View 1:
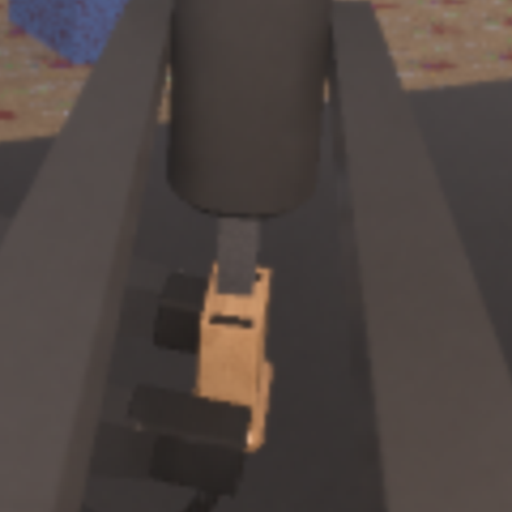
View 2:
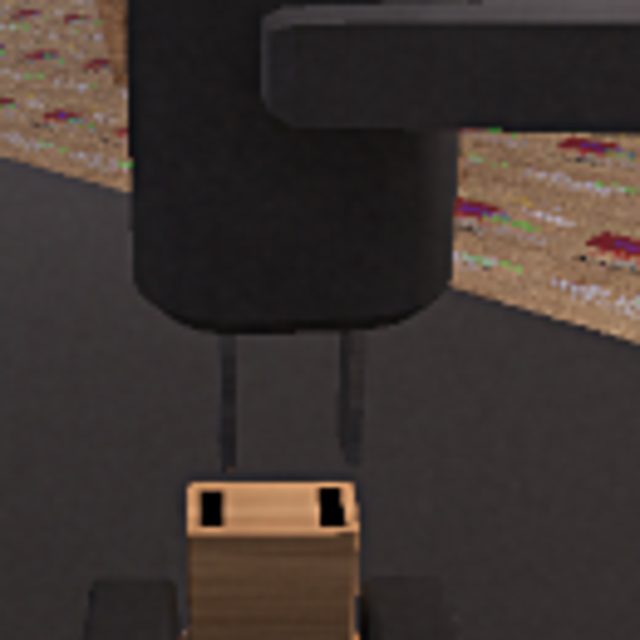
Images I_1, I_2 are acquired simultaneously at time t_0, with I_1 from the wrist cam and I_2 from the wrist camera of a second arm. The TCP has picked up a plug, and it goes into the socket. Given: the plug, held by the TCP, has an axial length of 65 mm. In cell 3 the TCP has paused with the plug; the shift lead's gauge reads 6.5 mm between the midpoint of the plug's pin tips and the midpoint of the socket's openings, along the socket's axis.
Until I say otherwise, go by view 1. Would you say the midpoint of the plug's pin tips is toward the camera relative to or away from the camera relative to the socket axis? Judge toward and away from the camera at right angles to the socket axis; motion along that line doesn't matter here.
toward

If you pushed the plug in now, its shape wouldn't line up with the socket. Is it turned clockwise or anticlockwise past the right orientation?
It's turned anticlockwise past it.

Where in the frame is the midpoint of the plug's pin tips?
(236, 270)

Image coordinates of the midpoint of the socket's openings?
(236, 297)

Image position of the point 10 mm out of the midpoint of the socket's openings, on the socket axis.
(239, 247)

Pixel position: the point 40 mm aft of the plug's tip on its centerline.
(249, 55)

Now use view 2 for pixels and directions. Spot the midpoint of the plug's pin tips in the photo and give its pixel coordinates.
(288, 455)

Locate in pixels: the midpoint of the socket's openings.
(271, 507)

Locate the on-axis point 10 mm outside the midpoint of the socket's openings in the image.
(272, 425)

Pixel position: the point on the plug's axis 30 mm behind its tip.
(292, 181)

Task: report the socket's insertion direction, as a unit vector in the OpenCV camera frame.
[0.00, 0.91, 0.41]

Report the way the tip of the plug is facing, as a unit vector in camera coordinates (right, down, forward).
[0.00, 0.91, 0.41]

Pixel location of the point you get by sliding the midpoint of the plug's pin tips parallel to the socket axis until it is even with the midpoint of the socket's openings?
(287, 508)

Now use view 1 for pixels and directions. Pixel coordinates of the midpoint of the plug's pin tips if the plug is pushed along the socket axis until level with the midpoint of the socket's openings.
(234, 303)

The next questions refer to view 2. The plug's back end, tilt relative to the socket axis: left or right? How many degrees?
0°
